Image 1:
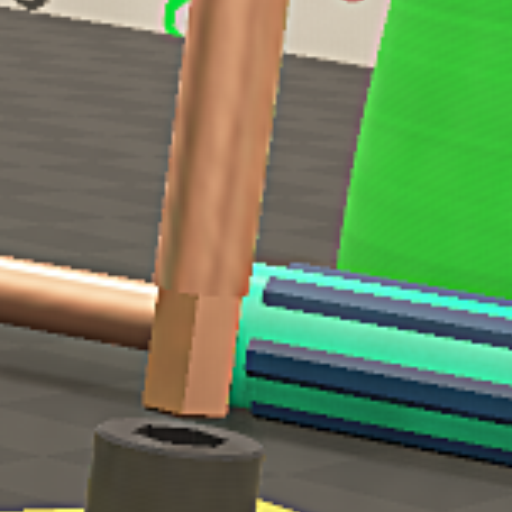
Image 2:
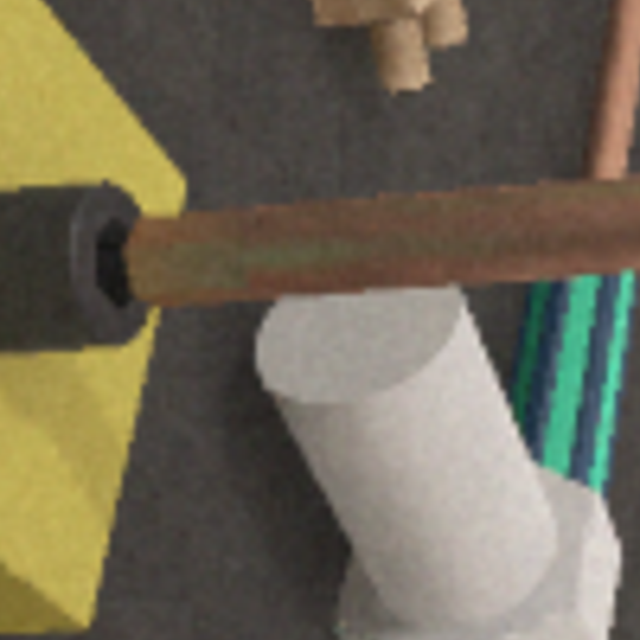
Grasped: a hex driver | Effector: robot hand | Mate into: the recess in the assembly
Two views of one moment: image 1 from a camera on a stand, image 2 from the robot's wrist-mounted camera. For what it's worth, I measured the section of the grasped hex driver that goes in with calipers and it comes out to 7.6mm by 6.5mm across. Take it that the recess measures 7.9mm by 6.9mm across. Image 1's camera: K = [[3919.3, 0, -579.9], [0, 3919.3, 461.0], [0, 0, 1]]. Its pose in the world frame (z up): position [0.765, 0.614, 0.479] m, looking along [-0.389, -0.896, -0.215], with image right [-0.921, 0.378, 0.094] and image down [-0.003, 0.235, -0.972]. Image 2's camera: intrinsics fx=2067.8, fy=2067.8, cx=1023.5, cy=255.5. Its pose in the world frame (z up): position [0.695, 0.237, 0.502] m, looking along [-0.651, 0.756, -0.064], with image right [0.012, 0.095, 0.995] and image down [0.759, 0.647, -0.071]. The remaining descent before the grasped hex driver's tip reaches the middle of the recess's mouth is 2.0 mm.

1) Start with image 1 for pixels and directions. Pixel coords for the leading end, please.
(184, 411)
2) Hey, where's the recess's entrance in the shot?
(180, 436)
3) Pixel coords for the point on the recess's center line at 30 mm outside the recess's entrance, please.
(232, 62)
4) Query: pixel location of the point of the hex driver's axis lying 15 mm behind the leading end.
(209, 226)
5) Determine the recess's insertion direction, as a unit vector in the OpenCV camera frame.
[-0.09, 0.97, 0.22]
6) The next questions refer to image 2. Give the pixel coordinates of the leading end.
(142, 262)
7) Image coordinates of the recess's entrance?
(118, 263)
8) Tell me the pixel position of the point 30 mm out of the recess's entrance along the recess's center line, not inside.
(483, 236)
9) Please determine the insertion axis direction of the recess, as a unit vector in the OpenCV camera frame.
[-1.00, 0.07, 0.06]
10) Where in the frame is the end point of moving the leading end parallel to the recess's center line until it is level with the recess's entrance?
(118, 264)
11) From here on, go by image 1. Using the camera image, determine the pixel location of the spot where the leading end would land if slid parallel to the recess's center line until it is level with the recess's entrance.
(180, 436)
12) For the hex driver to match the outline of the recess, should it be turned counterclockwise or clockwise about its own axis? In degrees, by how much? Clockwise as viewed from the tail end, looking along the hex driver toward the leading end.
14 deg clockwise
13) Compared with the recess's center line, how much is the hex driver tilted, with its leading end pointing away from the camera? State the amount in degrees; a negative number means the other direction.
0
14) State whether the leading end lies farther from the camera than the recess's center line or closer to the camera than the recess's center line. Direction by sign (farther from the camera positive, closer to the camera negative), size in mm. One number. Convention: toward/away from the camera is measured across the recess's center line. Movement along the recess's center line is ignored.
0.0
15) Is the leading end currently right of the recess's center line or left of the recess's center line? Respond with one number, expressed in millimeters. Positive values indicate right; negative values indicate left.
0.0
